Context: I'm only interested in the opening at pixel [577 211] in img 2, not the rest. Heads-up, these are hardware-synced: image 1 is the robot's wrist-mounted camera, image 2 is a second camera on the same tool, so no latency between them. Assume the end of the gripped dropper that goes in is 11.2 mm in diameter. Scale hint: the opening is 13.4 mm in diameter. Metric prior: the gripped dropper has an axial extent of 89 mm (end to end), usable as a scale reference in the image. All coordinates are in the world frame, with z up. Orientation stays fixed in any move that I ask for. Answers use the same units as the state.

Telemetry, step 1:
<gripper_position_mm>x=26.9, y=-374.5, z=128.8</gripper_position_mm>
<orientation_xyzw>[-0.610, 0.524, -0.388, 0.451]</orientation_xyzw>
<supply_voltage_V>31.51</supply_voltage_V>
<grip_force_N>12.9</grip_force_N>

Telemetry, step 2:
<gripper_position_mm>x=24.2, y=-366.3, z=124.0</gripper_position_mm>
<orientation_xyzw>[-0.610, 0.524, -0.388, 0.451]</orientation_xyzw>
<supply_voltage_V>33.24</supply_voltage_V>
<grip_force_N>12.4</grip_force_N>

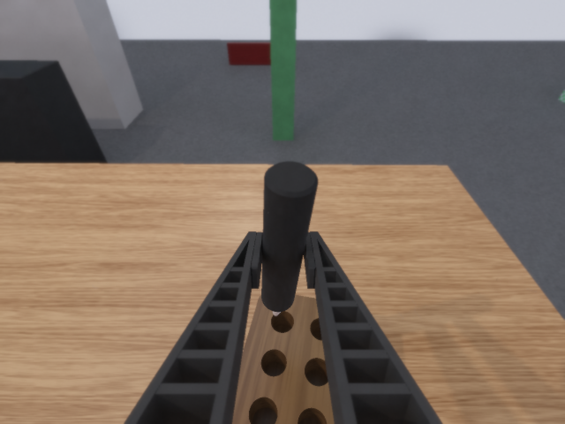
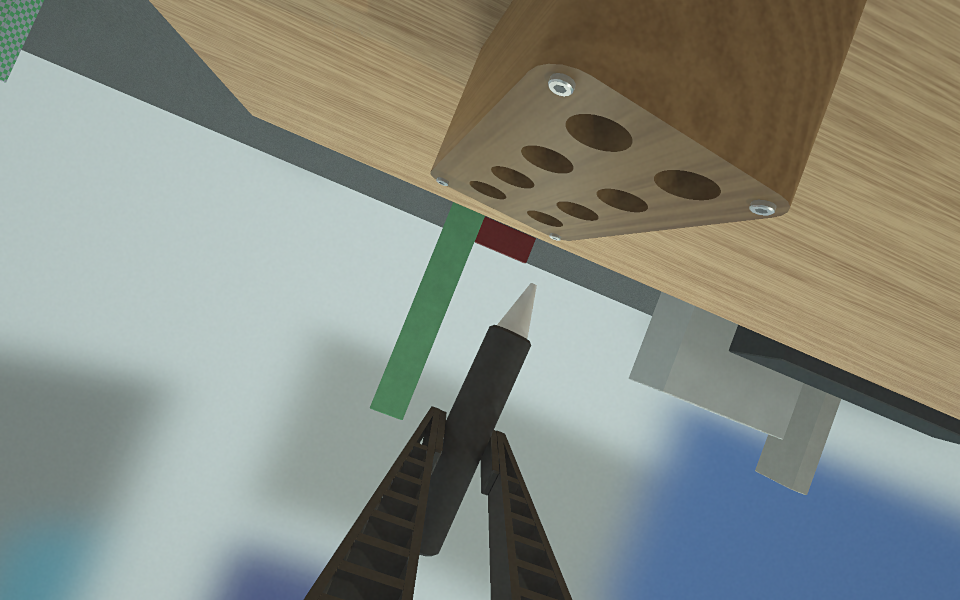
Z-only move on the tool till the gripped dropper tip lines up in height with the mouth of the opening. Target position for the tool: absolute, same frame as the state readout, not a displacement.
x=24.2, y=-366.3, z=100.2
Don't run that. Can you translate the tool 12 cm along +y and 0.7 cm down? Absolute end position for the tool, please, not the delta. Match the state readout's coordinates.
x=24.2, y=-246.3, z=117.0
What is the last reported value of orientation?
[-0.610, 0.524, -0.388, 0.451]
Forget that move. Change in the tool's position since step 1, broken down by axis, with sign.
x=-2.7, y=8.2, z=-4.8
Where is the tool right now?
x=24.2, y=-366.3, z=124.0
